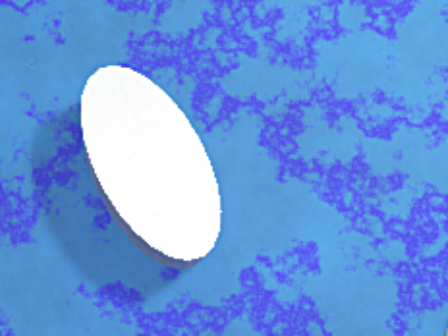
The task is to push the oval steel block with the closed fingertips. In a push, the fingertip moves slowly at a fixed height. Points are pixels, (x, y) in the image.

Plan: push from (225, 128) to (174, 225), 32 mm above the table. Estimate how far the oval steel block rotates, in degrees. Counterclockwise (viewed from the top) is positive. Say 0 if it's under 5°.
-35
